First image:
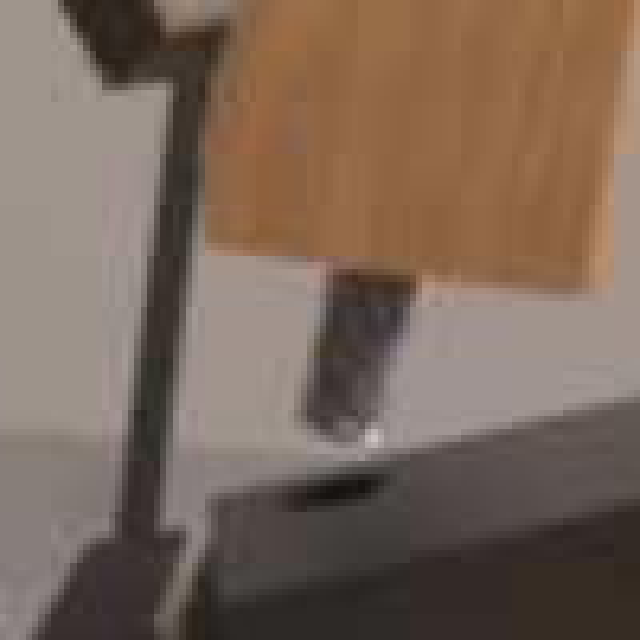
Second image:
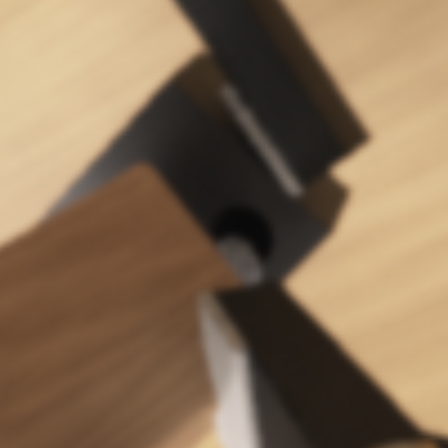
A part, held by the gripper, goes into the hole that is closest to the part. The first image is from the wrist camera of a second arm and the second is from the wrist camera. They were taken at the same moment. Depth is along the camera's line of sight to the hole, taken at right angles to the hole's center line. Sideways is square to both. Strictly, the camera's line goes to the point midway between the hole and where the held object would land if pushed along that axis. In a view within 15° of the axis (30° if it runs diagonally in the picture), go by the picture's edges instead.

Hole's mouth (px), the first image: [332, 492]
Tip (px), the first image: [341, 423]
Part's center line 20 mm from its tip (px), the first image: [390, 196]
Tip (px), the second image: [237, 263]
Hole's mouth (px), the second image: [242, 236]
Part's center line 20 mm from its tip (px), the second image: [153, 317]
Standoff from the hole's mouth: 5.0 mm
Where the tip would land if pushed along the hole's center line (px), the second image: [243, 252]
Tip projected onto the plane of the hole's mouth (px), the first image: [350, 482]
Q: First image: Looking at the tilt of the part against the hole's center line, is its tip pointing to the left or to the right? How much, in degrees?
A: 20° left
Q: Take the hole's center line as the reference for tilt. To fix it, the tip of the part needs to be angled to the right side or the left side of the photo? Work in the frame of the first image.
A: It needs to be angled to the right side.
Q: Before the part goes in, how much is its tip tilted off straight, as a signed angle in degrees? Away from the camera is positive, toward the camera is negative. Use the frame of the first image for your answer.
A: +13°
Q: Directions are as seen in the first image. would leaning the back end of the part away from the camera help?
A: yes
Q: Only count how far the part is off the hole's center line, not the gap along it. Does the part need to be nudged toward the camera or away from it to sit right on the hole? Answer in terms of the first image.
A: Toward it
